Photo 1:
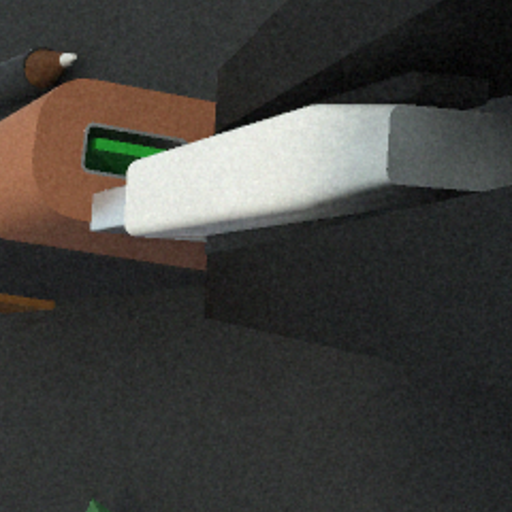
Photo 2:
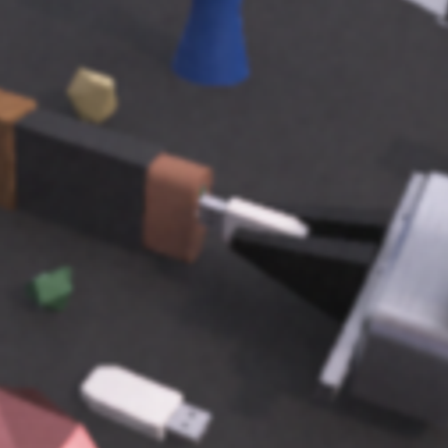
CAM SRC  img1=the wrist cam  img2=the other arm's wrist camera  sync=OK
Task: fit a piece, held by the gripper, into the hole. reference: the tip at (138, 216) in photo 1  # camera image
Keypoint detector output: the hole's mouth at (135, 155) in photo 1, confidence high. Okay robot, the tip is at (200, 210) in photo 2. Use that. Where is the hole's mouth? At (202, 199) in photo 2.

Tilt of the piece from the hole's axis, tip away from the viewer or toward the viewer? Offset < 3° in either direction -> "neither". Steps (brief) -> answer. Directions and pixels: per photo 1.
If it were straight, the piece would be seen about 31° from end-on
It's seen about 30° from end-on
Its tail end leans 31 - 30 = 1° toward the viewer, so its tip points away from the viewer
So: neither
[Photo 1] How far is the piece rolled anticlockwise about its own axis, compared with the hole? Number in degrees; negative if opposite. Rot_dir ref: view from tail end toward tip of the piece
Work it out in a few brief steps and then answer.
Across its tip, its midline runs from (137, 235) to (139, 197)
Matched to the hole, that would run from (136, 235) to (141, 197)
So it's rolled about 5° anticlockwise
So: 5
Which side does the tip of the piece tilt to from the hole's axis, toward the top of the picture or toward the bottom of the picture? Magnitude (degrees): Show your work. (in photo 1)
Tip at (138, 216)
30 mm back along its center line: (322, 179)
If it were straight, that would be at (323, 169)
The difference has a component of 8.4 px toward the bottom of the picture
At about 11.58 px/mm, that's 8.4 / 11.58 = 0.7 mm
Its tail end leans asin(0.7 / 30) = 1° that way, so its tip points toward the top of the picture
So: 1° up
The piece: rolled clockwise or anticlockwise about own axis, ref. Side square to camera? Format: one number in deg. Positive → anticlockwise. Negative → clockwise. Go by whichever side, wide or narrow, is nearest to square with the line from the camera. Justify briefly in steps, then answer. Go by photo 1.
Across its tip, its midline runs from (137, 235) to (139, 197)
Square to the camera, that would run from (141, 235) to (135, 197)
So it's rolled about 15° clockwise
So: -15
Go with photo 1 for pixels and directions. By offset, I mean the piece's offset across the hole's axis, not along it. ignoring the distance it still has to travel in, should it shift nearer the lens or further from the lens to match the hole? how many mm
further from the lens, 3.5 mm
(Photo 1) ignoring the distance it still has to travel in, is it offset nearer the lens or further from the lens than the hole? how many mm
nearer the lens, 3.5 mm
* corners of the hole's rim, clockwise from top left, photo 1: (88, 125), (186, 143), (181, 185), (83, 168)
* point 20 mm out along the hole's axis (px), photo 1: (241, 116)
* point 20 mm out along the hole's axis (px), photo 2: (247, 213)
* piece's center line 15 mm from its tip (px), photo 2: (234, 221)
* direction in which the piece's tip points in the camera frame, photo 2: [-0.89, -0.28, 0.35]
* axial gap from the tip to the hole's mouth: 2.9 mm
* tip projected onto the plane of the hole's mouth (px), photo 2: (194, 208)
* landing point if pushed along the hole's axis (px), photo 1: (125, 219)
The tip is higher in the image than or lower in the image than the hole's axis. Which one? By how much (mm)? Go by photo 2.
4.4 mm lower
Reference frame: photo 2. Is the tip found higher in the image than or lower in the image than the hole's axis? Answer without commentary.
lower
